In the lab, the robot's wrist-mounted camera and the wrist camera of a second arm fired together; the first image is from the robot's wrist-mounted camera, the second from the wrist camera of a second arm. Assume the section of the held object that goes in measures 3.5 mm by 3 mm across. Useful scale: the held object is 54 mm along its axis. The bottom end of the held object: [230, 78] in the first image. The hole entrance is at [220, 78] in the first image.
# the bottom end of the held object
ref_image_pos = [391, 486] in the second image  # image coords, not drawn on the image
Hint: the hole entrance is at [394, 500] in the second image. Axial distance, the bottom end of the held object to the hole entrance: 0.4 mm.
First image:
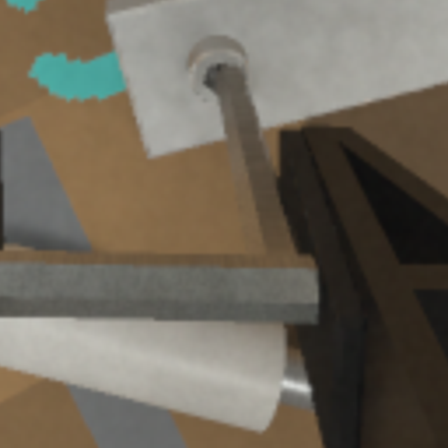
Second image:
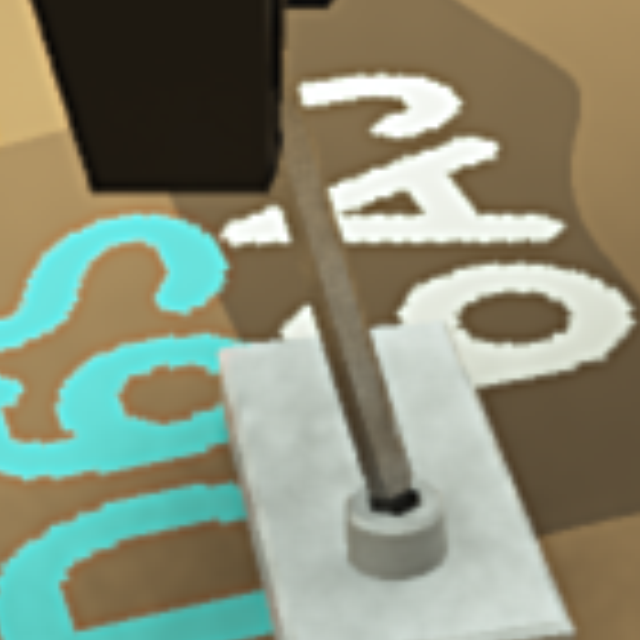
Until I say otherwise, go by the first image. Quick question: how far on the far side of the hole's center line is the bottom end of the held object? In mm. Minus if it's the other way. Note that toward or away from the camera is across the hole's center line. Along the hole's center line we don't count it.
-0.1
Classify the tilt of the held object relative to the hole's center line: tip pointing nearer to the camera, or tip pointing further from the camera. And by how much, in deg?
12° further
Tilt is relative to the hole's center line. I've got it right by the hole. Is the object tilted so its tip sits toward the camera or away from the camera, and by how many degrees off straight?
Tip away from the camera, 12°
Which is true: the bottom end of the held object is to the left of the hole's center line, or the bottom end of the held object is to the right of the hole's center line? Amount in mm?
1.1 mm right
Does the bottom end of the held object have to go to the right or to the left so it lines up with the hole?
Left
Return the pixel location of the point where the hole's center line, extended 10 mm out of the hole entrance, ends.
[228, 121]
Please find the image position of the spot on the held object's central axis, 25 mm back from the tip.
[246, 144]
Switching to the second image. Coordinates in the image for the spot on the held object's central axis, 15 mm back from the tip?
[334, 300]
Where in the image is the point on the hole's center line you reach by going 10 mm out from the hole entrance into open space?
[388, 373]
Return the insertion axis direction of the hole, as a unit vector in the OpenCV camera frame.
[-0.05, 0.80, 0.60]
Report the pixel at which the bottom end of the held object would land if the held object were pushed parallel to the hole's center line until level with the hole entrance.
[391, 492]
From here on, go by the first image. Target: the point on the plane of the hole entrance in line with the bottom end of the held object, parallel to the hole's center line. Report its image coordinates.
[229, 76]
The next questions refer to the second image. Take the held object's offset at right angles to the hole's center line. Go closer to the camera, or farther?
Closer.
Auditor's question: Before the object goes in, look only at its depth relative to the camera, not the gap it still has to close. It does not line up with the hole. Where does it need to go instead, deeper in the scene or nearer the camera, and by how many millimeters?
Nearer the camera, 1.0 mm
